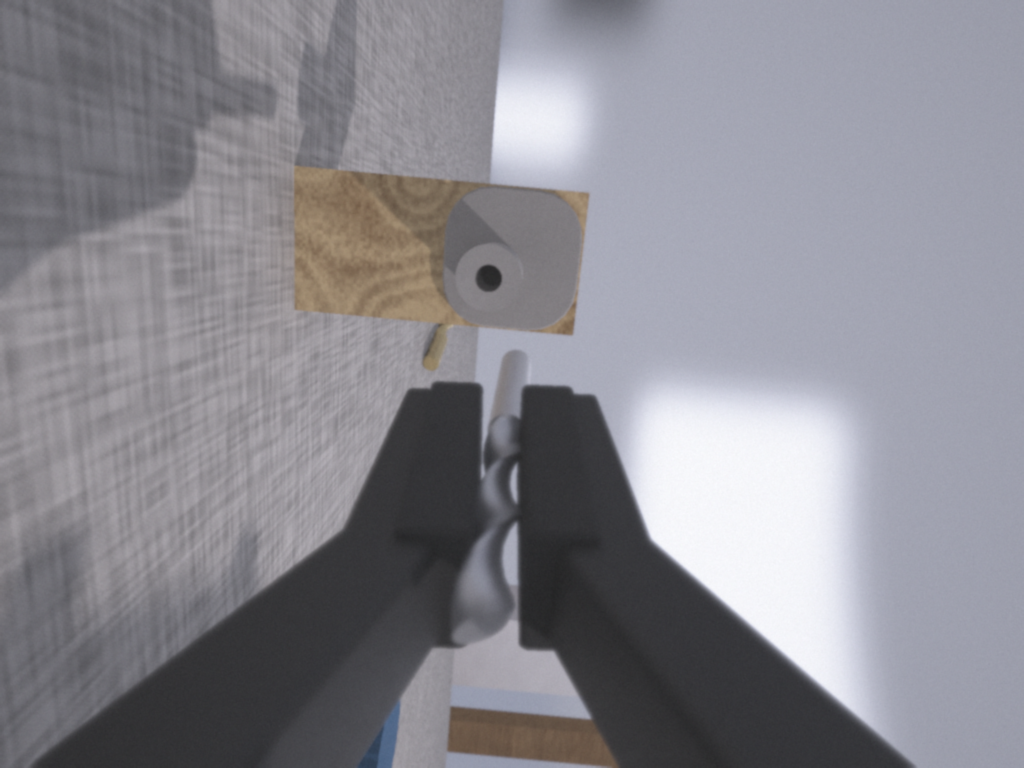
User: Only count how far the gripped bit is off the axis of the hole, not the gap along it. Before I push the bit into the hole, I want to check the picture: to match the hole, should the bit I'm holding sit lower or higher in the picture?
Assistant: higher
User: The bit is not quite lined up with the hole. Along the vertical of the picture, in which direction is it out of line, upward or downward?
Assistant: Downward
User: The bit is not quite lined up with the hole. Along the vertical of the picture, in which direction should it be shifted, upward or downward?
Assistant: Upward
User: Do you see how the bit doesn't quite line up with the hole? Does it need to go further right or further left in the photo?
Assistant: It needs to go further left.
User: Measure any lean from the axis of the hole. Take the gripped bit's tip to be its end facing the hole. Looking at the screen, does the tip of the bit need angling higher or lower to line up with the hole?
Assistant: Lower
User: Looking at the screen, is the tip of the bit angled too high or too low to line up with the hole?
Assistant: Too high
